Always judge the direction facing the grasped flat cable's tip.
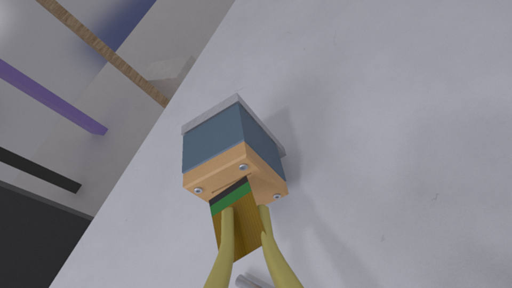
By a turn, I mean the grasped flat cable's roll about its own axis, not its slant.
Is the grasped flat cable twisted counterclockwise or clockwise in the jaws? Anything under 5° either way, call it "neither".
Clockwise
